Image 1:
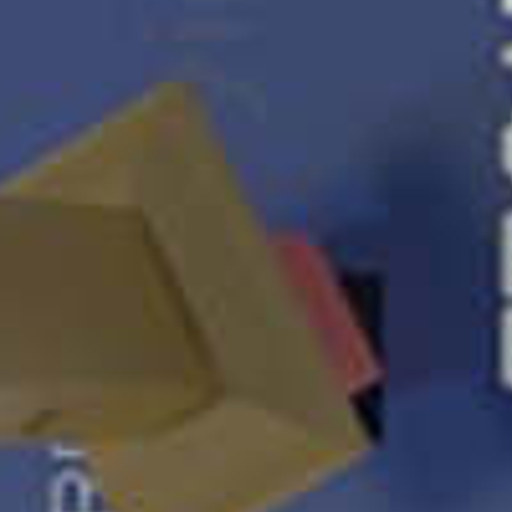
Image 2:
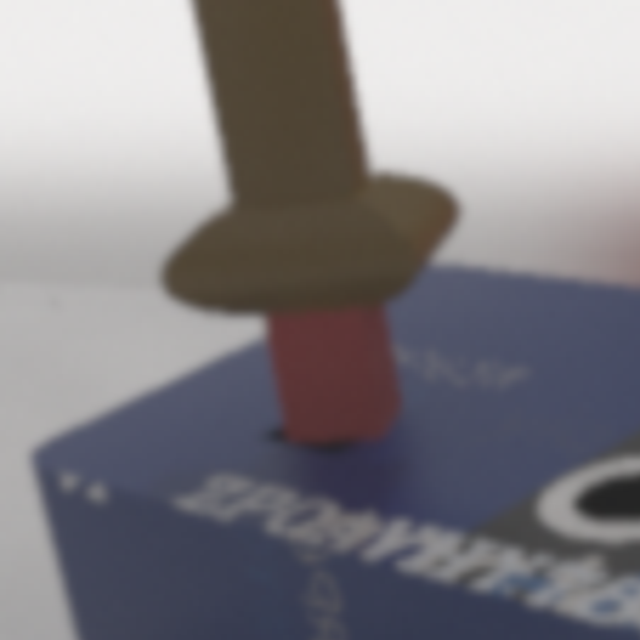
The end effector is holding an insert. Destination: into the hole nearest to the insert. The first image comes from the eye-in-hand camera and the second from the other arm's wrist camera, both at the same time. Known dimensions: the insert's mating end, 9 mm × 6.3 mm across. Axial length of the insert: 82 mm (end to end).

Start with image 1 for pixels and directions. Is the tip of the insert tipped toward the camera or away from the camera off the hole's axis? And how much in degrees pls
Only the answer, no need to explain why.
0°
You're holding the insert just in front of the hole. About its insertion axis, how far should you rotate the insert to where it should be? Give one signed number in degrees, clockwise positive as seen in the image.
+28°
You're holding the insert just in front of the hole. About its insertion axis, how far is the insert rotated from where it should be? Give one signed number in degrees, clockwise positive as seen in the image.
-28°
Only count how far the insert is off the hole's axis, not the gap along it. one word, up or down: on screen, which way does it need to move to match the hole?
down
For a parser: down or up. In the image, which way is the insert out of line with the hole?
up
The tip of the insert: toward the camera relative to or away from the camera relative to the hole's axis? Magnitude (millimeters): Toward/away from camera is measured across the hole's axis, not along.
away, 1.2 mm
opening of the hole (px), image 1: (326, 357)
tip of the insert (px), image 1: (307, 333)
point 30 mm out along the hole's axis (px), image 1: (59, 348)
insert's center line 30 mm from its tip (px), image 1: (37, 320)
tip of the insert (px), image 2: (345, 426)
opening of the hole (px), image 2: (326, 430)
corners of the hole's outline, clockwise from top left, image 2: (258, 437), (317, 407), (394, 423), (336, 455)
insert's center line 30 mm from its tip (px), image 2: (283, 91)
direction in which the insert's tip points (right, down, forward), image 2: [0.20, 0.90, 0.39]
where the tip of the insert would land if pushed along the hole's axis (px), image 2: (346, 428)
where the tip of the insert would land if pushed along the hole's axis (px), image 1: (308, 333)
